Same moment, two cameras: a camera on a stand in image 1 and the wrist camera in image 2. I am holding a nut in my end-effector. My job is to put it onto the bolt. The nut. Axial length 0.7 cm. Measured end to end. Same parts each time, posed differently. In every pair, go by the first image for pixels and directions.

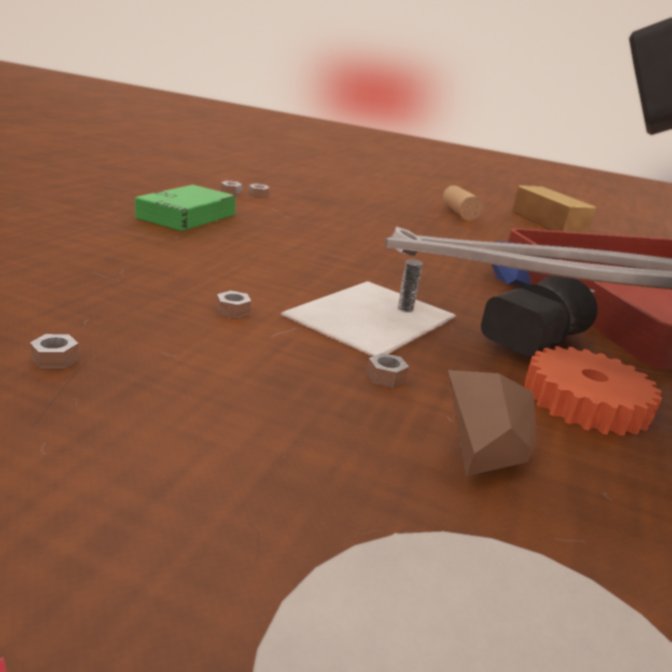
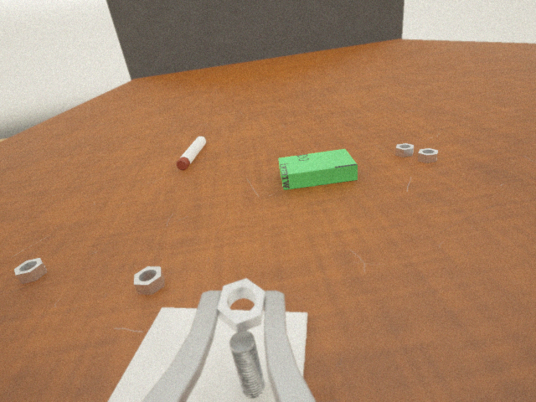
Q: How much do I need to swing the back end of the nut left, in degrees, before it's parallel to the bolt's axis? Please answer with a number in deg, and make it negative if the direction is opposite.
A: 17
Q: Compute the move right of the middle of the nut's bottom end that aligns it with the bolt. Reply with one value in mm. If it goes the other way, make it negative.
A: 7
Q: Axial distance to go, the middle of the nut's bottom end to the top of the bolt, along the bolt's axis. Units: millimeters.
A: 4 mm

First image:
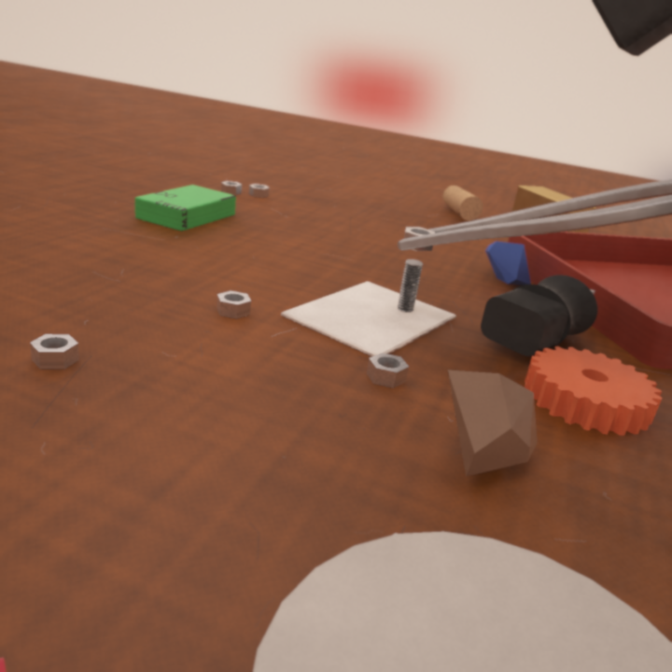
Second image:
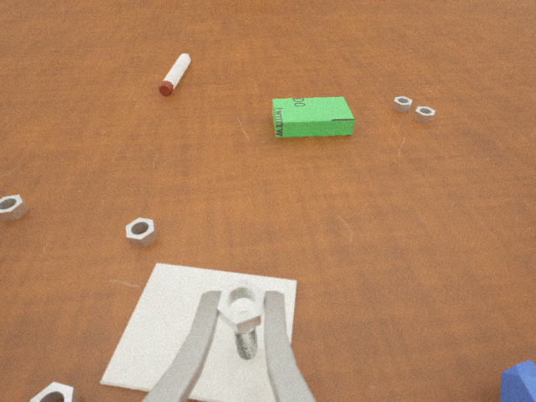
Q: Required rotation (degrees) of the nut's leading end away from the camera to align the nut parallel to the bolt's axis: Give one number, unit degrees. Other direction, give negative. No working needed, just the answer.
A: 0
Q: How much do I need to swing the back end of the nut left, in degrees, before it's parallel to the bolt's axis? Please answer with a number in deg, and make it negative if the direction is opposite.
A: 0
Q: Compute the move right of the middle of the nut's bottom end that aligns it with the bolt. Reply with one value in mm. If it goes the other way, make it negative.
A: 0
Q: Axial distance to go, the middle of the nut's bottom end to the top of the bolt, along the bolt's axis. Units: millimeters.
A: 7 mm

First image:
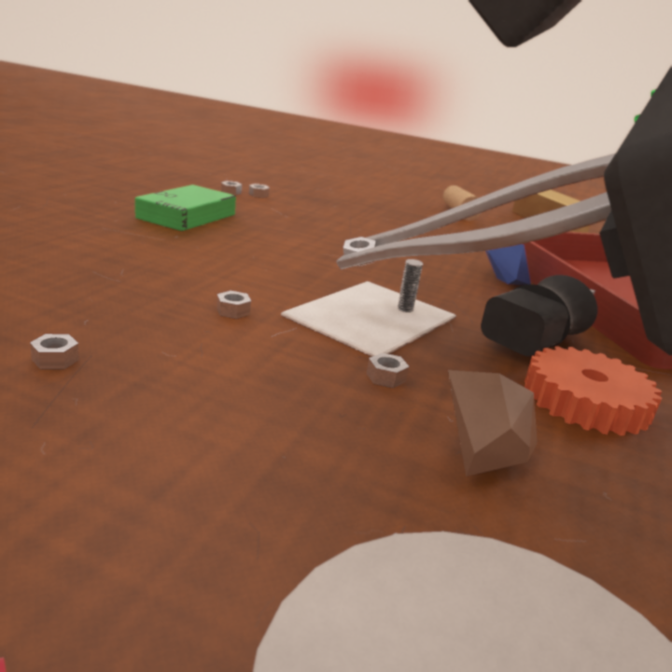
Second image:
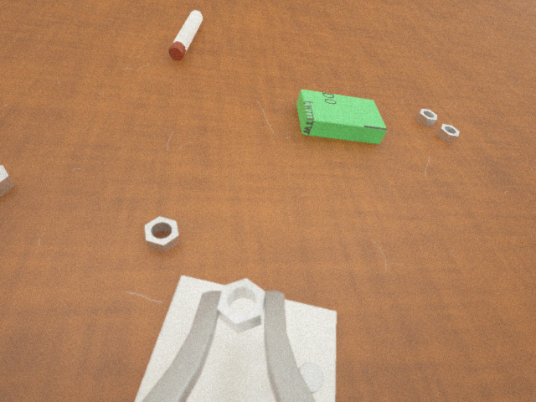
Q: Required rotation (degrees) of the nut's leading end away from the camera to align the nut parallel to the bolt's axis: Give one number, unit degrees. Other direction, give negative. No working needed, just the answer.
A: -8
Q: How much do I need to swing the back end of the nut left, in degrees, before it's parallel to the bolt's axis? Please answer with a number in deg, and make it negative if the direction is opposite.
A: -9
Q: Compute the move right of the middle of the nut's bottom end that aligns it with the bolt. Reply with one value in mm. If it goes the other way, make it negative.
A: 24
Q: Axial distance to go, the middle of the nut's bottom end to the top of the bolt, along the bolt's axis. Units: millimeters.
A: 2 mm

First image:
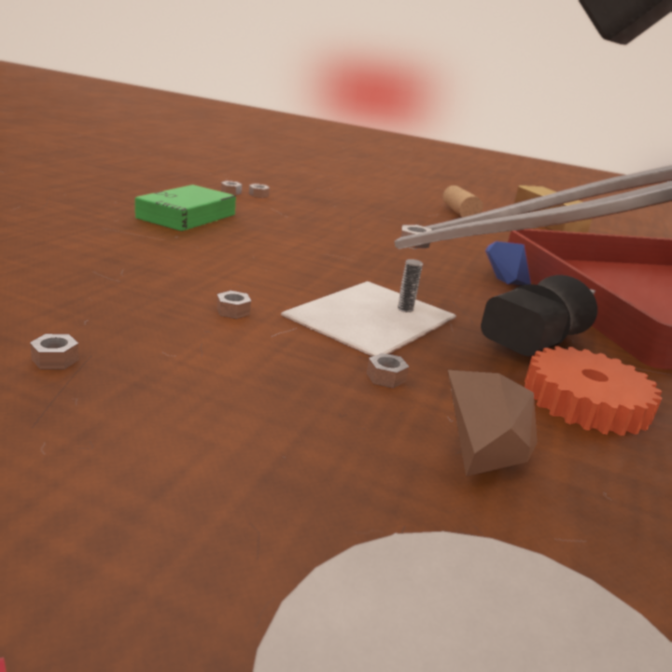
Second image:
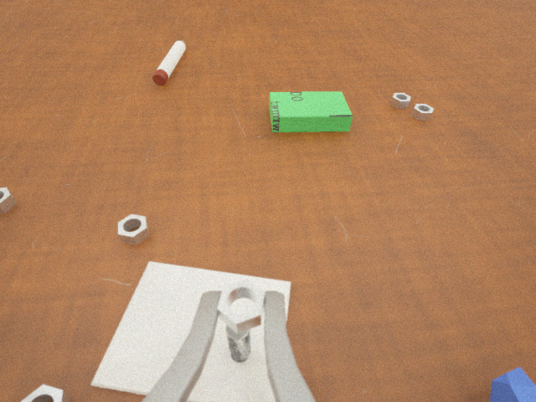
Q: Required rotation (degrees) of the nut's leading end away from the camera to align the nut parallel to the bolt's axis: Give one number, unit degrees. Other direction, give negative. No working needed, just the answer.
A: -1
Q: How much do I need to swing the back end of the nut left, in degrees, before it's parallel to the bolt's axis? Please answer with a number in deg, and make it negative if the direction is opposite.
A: -3
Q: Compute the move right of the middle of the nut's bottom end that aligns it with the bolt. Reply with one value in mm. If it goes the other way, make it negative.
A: 1
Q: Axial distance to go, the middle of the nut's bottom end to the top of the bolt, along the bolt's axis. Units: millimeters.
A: 7 mm

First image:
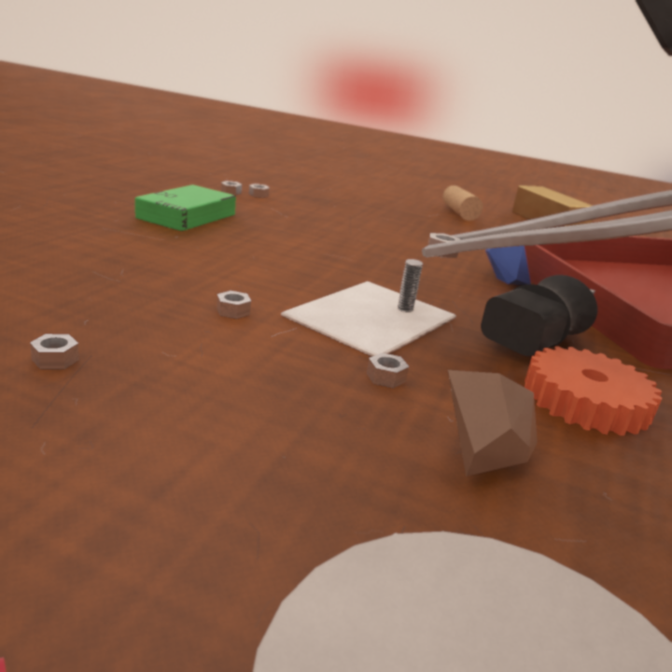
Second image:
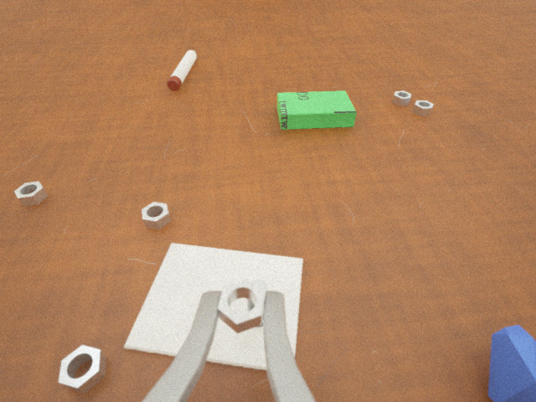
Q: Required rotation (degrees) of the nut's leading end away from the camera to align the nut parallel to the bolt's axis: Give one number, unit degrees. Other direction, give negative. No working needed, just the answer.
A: 2
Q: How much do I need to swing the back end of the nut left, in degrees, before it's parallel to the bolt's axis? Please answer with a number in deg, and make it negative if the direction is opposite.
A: 1
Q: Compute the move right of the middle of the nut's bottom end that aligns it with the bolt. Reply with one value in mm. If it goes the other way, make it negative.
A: -11
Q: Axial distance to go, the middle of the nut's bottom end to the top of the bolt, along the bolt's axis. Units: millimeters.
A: 8 mm
